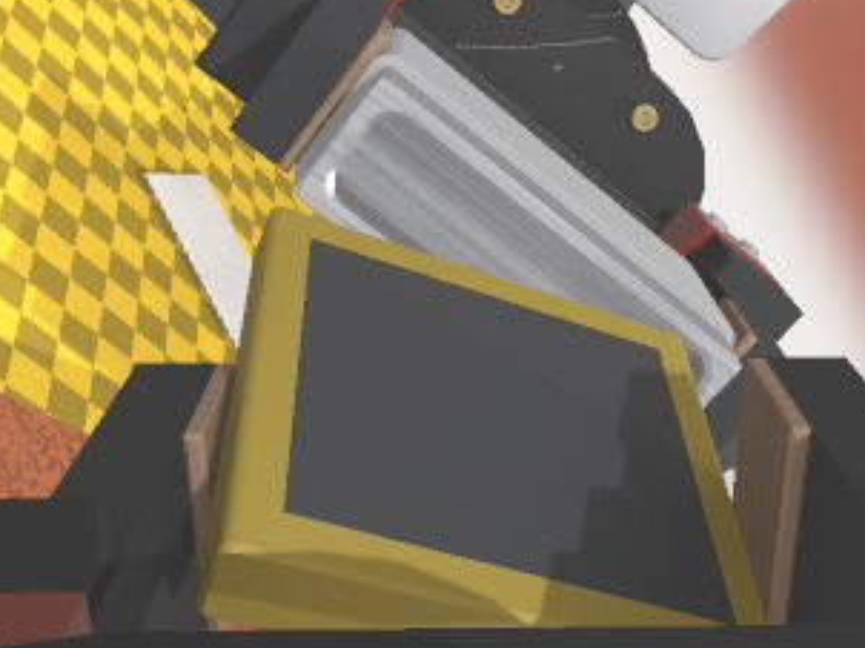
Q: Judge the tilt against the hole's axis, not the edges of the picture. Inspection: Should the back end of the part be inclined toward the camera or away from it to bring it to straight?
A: The back end should be inclined 16° toward the camera.
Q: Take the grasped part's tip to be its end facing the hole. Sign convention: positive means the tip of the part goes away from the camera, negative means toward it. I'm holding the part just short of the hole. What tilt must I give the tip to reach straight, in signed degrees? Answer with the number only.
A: 16
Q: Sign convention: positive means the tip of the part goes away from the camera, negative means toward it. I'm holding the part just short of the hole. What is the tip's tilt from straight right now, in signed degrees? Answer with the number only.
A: -16
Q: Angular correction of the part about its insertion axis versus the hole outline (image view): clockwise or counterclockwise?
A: clockwise
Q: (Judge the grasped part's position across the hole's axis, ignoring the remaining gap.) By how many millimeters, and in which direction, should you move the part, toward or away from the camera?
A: 3.8 mm away from the camera
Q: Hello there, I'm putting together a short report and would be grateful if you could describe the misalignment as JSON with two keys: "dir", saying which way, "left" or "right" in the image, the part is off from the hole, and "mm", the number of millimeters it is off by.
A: {"dir": "left", "mm": 6.6}
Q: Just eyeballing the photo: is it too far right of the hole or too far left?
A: It's too far left.
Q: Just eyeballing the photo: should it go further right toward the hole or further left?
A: It should go further right.
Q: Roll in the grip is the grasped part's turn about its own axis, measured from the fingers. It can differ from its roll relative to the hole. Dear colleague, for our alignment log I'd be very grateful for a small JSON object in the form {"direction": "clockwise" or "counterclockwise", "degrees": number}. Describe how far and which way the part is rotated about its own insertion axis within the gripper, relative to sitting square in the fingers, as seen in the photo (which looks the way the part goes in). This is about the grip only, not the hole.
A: {"direction": "clockwise", "degrees": 23}
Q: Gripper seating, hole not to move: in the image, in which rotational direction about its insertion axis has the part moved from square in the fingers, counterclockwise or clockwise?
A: Clockwise
